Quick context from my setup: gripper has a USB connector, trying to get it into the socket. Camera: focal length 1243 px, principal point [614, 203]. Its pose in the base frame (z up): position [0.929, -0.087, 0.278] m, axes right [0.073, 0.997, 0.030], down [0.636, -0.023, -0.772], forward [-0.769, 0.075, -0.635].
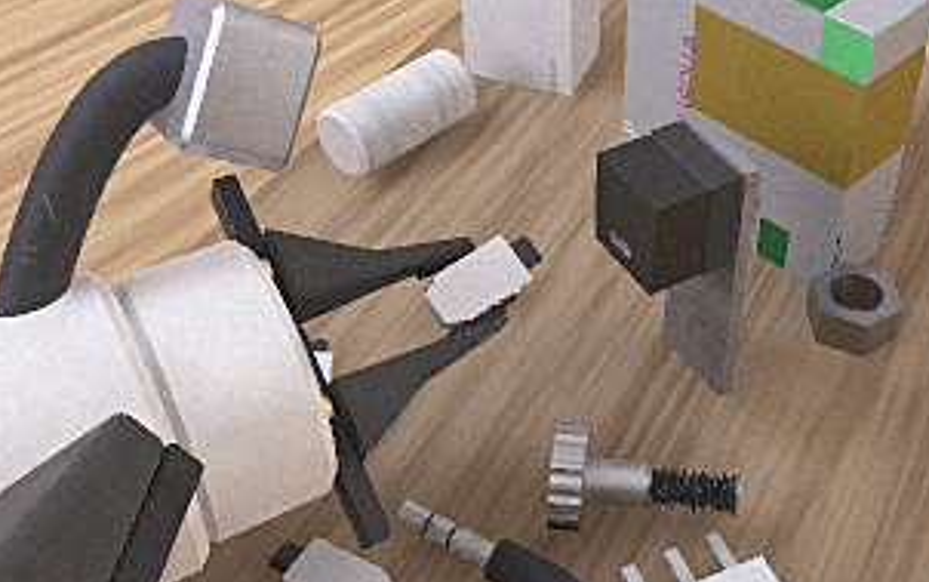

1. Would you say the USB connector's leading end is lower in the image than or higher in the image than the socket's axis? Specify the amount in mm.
7 mm higher
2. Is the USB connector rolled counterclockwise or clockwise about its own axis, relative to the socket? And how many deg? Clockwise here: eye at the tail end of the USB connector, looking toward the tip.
Unclear from this view: probably between 37° clockwise and 9° counterclockwise. I'd look again from closer, or from another side.
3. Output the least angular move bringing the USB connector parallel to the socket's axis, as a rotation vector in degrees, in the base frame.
[0, 0, -13]
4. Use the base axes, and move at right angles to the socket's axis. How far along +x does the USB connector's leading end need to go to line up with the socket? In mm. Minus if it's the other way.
8
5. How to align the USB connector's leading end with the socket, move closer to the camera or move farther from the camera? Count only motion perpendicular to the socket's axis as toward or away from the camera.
closer
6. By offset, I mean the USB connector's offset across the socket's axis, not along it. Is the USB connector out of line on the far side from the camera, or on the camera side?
On the far side from the camera, 6 mm.
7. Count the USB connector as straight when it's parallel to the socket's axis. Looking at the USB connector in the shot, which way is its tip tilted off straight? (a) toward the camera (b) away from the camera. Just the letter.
b
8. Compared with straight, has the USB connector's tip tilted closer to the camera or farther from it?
Farther from the camera.
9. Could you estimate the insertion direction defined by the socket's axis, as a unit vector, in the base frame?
[-0.48, 0.88, 0.00]
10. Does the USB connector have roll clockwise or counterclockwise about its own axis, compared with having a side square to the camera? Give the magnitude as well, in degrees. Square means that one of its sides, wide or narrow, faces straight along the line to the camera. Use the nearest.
Unclear from this view: probably between 4° clockwise and 41° counterclockwise. I'd look again from closer, or from another side.
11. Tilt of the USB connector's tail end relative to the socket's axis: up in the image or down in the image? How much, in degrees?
10° down
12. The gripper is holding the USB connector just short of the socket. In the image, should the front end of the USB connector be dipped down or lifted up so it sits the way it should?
down
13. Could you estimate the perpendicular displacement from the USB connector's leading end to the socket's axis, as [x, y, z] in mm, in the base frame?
[8.2, 4.5, -0.9]
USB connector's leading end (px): [533, 247]
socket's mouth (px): [620, 243]
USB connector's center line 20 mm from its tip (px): [475, 284]
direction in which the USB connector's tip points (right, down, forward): [0.69, -0.45, 0.56]
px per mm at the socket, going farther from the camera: 1.6
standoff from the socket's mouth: 21 mm
